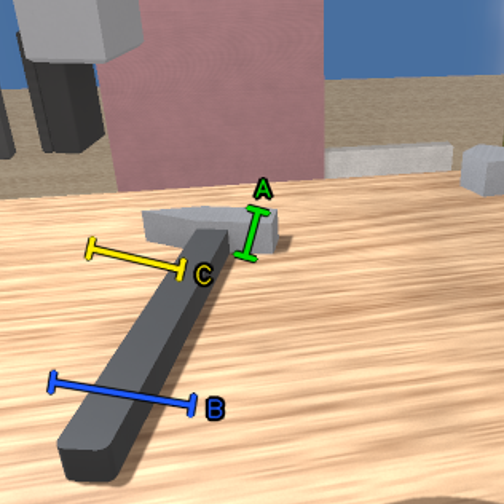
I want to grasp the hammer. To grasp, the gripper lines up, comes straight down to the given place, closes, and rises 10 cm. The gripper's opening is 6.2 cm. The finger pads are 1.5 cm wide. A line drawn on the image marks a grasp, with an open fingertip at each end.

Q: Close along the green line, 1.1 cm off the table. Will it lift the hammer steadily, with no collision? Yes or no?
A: Yes
